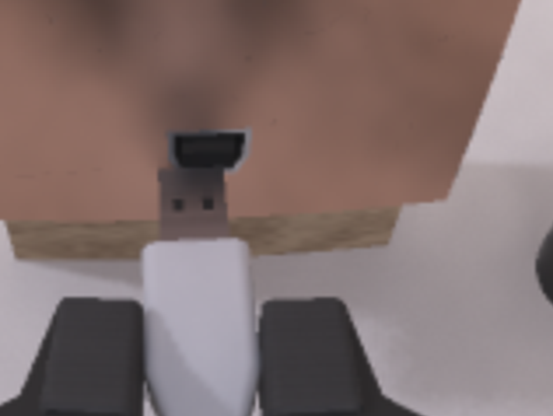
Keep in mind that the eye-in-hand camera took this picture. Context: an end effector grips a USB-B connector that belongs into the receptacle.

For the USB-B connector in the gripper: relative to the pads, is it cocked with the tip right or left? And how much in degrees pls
left, 3°
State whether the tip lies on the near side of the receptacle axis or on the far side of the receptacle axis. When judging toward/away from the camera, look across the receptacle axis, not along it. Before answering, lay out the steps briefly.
Tip at (191, 182), receptacle at (208, 152)
Gap along the axis ≈ 0.2 mm
Pushed straight in, it lands at (190, 181)
Its miss has a component of 27.8 px to the far side
Scale that way ≈ 4.54 px/mm
Offset = 27.8 / 4.54 = 6.1 mm
Final answer: far side
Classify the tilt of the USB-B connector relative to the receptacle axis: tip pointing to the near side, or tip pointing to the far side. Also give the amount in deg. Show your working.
If it were straight, the USB-B connector would be seen about 56° from end-on
It's seen about 56° from end-on
Its back end leans 56 - 56 = 0°
Final answer: 0°
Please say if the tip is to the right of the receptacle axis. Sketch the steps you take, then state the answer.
Tip at (191, 182), receptacle at (208, 152)
Gap along the axis ≈ 0.2 mm
Pushed straight in, it lands at (190, 181)
Its miss has a component of 19.9 px left
Scale that way ≈ 8.14 px/mm
Offset = 19.9 / 8.14 = 2.4 mm
Final answer: no
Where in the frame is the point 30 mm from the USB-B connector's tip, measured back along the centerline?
(204, 404)
